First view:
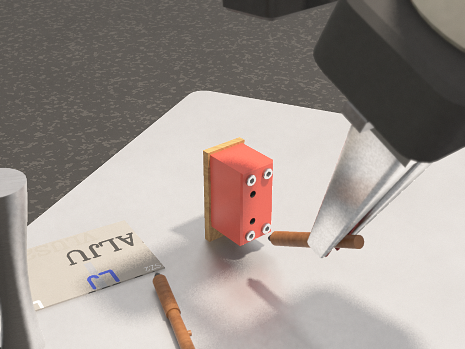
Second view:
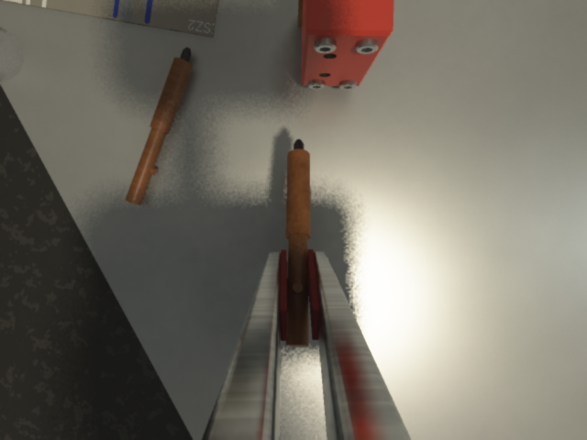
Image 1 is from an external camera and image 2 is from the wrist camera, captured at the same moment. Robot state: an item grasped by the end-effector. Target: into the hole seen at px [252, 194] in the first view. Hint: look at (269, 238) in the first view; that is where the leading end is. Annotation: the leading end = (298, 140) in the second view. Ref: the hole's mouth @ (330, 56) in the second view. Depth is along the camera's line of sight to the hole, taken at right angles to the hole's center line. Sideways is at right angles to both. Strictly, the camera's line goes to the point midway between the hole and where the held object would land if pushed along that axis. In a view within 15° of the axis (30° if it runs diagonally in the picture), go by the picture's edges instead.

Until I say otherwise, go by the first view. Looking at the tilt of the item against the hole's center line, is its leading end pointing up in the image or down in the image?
Down
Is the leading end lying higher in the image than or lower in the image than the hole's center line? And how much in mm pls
14.6 mm lower
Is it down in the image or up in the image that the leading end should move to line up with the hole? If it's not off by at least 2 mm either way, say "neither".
Up
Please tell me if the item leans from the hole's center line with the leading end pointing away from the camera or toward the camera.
Away
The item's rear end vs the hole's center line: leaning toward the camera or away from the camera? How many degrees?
19° toward
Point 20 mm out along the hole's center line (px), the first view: (278, 209)
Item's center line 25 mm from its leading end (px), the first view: (300, 239)
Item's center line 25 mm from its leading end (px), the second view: (298, 209)
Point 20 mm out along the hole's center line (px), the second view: (328, 124)
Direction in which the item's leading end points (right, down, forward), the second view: [0.01, -0.92, 0.38]
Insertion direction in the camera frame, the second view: [0.01, -1.00, -0.06]
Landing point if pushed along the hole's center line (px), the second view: (299, 69)
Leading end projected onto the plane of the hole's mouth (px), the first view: (240, 218)
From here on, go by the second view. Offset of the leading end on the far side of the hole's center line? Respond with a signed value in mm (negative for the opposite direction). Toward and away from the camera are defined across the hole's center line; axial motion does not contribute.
11.3
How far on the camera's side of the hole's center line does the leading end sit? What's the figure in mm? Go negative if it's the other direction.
-11.3
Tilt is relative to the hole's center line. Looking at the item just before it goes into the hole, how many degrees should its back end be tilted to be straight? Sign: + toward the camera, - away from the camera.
-26°
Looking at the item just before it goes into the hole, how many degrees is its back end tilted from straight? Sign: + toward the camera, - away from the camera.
+26°
